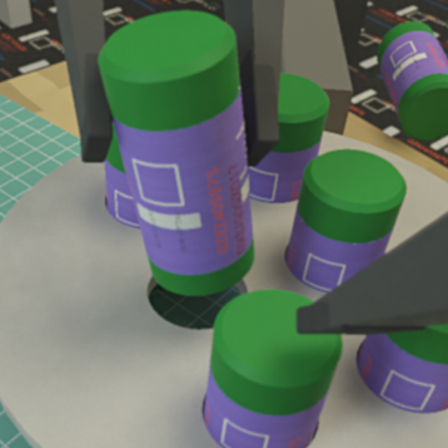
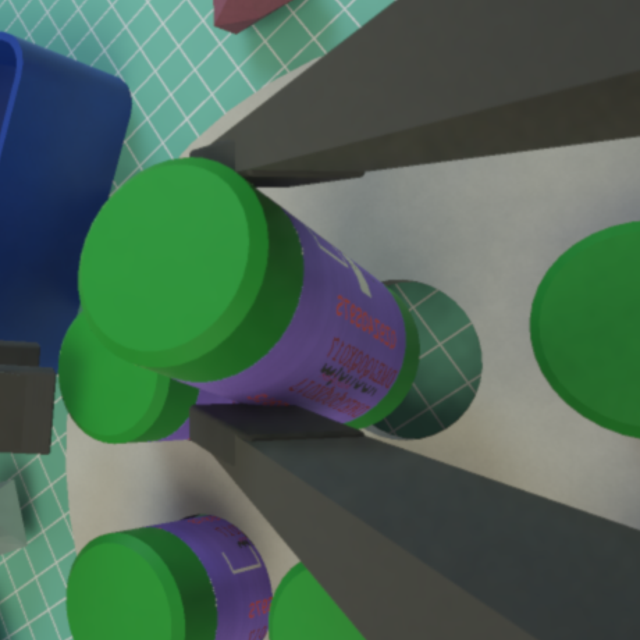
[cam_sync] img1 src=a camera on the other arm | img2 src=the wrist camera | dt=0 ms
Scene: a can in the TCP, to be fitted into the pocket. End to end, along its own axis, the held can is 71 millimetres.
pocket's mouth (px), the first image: [197, 291]
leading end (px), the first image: [202, 263]
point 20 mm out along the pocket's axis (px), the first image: [201, 247]
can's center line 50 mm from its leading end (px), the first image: [178, 120]
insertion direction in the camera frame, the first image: [-0.04, 0.63, 0.77]
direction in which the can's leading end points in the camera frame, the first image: [0.15, 0.64, 0.75]
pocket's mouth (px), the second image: [397, 358]
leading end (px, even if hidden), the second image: [340, 353]
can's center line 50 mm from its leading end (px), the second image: [226, 291]
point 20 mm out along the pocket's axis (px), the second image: [357, 356]
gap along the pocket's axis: 17.7 mm
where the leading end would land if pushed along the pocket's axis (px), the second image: [376, 355]
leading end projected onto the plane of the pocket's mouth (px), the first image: [199, 301]

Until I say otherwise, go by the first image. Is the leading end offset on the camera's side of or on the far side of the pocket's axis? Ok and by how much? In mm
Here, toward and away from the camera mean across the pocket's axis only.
camera's side, 4.7 mm

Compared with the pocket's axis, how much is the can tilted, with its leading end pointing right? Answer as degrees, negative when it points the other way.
10.8

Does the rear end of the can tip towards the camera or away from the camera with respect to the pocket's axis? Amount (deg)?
away, 0.3°

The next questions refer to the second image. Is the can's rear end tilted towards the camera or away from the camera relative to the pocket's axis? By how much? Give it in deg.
towards, 3.4°
